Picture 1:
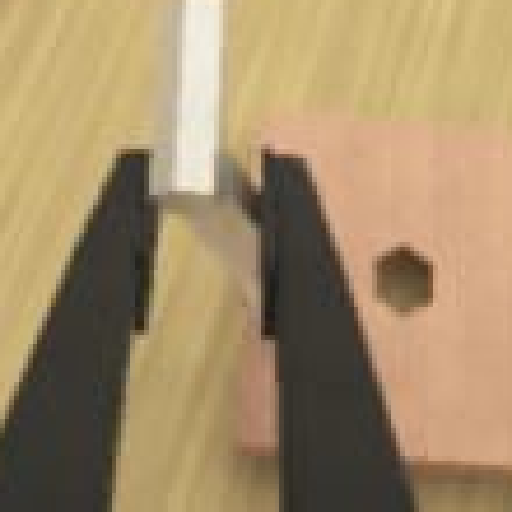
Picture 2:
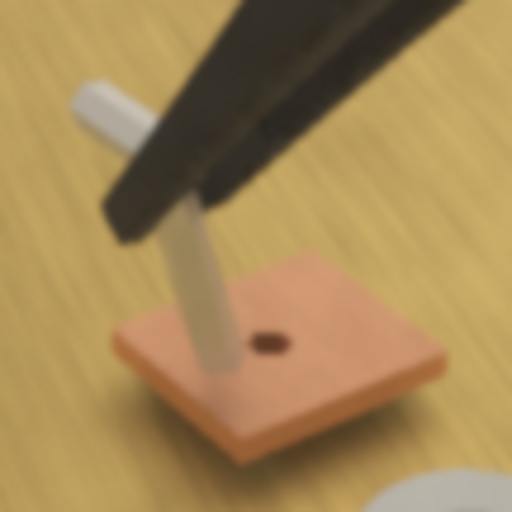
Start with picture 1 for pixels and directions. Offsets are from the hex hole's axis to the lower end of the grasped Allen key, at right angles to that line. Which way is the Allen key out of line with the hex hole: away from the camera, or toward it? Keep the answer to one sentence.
It is out of line toward the camera.
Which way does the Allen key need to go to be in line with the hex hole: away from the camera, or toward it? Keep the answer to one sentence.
It needs to go away from the camera.
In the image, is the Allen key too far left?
Yes
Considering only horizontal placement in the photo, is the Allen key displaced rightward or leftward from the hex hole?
It's displaced leftward.
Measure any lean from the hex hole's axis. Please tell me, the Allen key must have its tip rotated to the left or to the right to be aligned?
To the left.
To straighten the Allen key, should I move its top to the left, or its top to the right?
Top to the right
